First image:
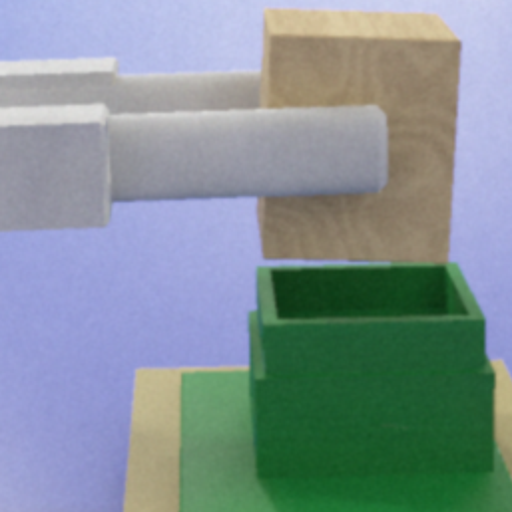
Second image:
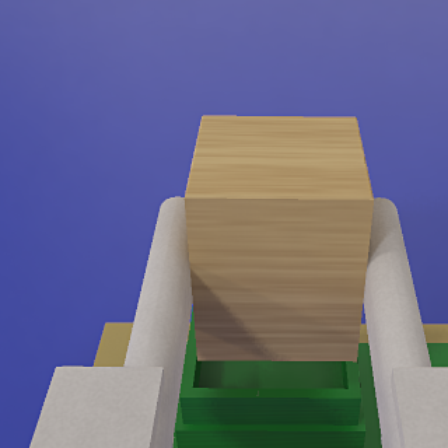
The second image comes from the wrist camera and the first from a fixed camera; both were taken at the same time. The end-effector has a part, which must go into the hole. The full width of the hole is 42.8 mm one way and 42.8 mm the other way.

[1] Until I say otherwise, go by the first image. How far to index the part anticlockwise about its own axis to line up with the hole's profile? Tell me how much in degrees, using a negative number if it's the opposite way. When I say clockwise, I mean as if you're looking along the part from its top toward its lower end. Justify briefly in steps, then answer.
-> Across its lower end, its midline runs from (260, 236) to (435, 240)
Matched to the hole, that would run from (260, 236) to (435, 240)
So it's rolled about 0°
=> 0
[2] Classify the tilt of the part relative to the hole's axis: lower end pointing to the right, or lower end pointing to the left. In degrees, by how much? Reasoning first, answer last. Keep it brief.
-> Lower end at (348, 238)
30 mm back along its center line: (354, 110)
If it were straight, that would be at (348, 110)
The difference has a component of 6.2 px to the right
At about 4.44 px/mm, that's 6.2 / 4.44 = 1.4 mm
Its top leans asin(1.4 / 30) = 3° that way, so its lower end points to the left
=> left, 3 degrees
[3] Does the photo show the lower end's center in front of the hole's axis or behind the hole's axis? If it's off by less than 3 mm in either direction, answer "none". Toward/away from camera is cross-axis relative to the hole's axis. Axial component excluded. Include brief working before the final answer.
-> The first image: lower end at (348, 238), hole at (365, 291)
The second image: lower end at (277, 309), hole at (271, 332)
Let g be the gap along the axis, d the offset away from the first image's camera, and s the offset to the right in the first image
s ≈ -3.9 mm
In the first image it looks 12.1 mm out along the axis: 0.96 g + 0.27 d = 12.1
In the second image it looks 1.7 mm across the axis (right is positive): -1.0 d + 0.09 s = 1.7
Solving: g = 13.2 mm, d = -2.1 mm
=> none
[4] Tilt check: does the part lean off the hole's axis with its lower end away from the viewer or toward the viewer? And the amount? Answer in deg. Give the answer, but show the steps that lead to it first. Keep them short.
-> If it were straight, the part would be seen about 76° from end-on
It's seen about 76° from end-on
Its top leans 76 - 76 = 0°
=> 0 degrees
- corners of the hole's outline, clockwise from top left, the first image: (269, 269), (445, 265), (469, 315), (277, 319)
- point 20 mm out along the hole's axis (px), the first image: (365, 207)
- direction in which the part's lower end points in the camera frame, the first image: [-0.04, 0.97, 0.25]
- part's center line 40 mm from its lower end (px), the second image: (278, 187)
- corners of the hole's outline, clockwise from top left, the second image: (206, 284), (338, 285), (348, 388), (192, 388)
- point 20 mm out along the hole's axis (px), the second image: (271, 282)
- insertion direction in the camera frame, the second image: [-0.01, 0.79, 0.62]
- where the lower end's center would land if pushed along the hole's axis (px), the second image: (277, 342)
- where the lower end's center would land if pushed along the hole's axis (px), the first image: (348, 293)
